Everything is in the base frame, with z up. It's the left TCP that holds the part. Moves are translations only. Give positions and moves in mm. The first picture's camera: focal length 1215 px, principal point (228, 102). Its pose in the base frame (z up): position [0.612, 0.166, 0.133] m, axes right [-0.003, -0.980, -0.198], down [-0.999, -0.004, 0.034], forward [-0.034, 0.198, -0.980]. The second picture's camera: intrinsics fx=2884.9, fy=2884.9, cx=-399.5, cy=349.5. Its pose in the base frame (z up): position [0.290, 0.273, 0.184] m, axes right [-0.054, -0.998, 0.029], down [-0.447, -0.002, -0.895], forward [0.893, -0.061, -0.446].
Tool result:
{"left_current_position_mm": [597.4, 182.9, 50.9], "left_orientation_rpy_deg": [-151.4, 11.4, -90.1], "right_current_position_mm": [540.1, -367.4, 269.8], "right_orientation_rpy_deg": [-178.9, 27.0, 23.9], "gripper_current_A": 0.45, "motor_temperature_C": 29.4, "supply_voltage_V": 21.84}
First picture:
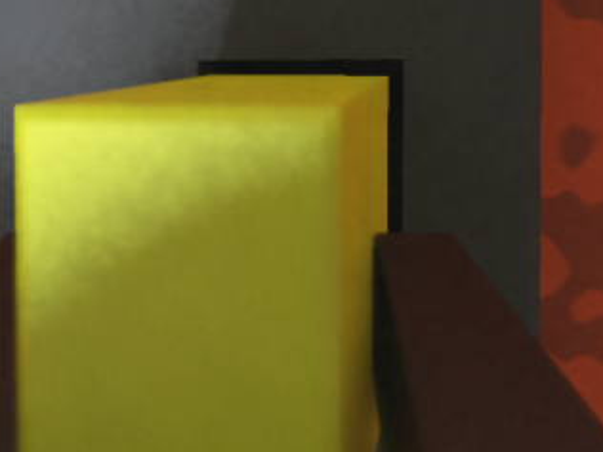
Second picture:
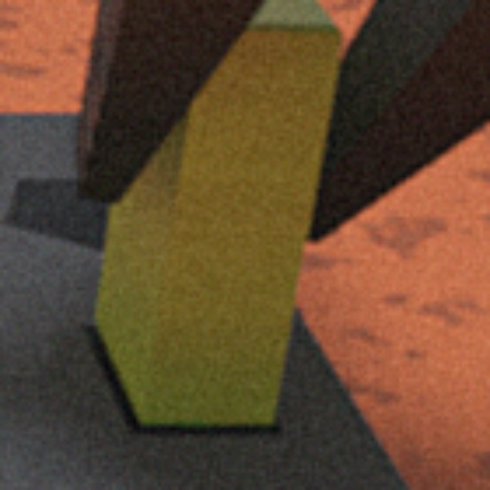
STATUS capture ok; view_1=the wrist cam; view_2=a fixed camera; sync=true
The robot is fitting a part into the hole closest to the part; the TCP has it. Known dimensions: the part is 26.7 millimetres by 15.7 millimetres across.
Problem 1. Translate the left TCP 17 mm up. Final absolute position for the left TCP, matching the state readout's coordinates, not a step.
[597.4, 182.9, 67.9]
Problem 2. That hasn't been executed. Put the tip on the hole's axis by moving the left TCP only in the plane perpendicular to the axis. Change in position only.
[0.1, 0.0, 0.0]
